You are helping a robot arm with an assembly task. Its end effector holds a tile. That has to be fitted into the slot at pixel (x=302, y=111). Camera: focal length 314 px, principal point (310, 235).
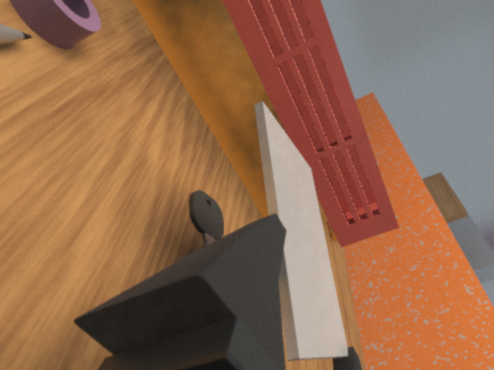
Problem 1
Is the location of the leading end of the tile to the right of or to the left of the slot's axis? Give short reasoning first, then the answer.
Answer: Tip at (287, 141), slot at (302, 111)
Gap along the axis ≈ 44.1 mm
Pushed straight in, it lands at (294, 117)
Its miss has a component of 8.8 px to the left
Scale that way ≈ 1.85 px/mm
Offset = 8.8 / 1.85 = 4.8 mm
=> left
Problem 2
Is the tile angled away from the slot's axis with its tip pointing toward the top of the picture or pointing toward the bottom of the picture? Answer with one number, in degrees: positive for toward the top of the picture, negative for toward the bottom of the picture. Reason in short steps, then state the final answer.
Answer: Tip at (287, 141)
50 mm back along its center line: (305, 249)
If it were straight, that would be at (272, 191)
The difference has a component of 69.9 px toward the bottom of the picture
At about 2.62 px/mm, that's 69.9 / 2.62 = 26.7 mm
Its rear end leans asin(26.7 / 50) = 32° that way, so its tip points toward the top of the picture
=> 32
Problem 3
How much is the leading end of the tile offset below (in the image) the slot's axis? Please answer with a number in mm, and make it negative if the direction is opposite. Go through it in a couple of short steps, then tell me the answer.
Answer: Tip at (287, 141), slot at (302, 111)
Gap along the axis ≈ 44.1 mm
Pushed straight in, it lands at (294, 117)
Its miss has a component of 6.2 px toward the bottom of the picture
Scale that way ≈ 1.94 px/mm
Offset = 6.2 / 1.94 = 3.2 mm
=> 3.2
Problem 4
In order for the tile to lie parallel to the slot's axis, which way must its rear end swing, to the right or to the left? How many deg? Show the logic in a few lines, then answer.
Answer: Tip at (287, 141)
50 mm back along its center line: (305, 249)
If it were straight, that would be at (272, 191)
The difference has a component of 28.3 px to the right
At about 3.05 px/mm, that's 28.3 / 3.05 = 9.3 mm
Its rear end leans asin(9.3 / 50) = 11° that way, so its tip points to the left
=> 11° left
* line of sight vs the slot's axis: 12°
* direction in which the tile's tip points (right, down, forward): [-0.17, -0.90, 0.40]
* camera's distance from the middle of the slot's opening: 18.1 cm
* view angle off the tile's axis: 49°
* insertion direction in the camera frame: [0.02, -0.55, 0.84]
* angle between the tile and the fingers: 34°
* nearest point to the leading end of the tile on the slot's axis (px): (298, 133)
